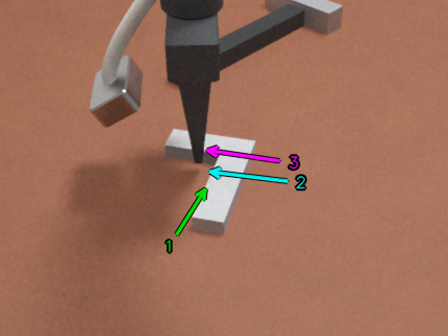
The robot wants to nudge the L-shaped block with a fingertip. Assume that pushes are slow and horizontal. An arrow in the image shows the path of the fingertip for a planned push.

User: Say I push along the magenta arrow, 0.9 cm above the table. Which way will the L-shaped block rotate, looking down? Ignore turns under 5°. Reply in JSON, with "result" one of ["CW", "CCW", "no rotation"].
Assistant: {"result": "CCW"}

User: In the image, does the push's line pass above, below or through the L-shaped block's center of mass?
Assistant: Above it

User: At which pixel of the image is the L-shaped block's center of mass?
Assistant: (216, 170)

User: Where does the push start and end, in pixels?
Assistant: From (278, 160) to (208, 150)
